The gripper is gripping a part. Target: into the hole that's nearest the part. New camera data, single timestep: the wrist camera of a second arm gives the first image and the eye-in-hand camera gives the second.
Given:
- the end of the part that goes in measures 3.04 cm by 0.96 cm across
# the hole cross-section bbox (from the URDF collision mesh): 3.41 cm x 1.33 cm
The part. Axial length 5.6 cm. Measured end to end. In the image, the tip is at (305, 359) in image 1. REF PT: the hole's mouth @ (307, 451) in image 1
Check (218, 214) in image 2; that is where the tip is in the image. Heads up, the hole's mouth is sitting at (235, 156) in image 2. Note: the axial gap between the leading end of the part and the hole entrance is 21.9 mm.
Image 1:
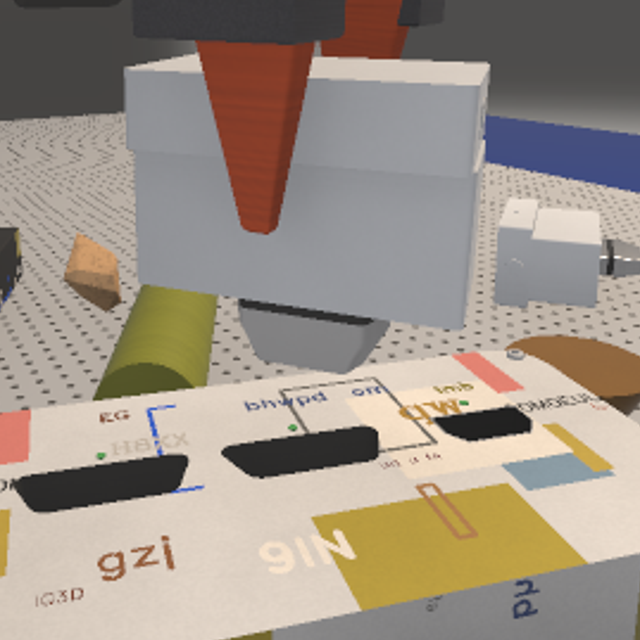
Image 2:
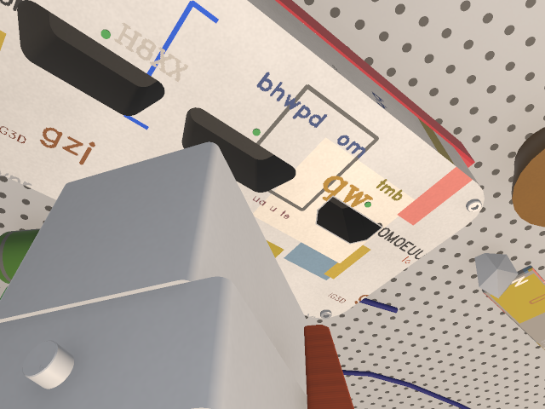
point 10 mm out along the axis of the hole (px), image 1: (307, 406)
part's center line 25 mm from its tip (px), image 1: (309, 236)
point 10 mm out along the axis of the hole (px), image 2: (234, 178)
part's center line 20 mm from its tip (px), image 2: (208, 285)
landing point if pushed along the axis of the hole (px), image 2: (224, 161)
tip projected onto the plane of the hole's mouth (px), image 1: (305, 461)

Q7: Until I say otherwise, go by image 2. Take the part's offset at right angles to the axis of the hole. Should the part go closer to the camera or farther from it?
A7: Closer

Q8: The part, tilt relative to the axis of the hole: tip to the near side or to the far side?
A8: near side

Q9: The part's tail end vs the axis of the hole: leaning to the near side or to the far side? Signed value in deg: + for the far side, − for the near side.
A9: 3

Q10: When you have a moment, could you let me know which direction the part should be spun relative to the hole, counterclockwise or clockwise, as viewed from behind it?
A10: Counterclockwise

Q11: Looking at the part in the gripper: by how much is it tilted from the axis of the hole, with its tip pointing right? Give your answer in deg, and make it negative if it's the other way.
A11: 1
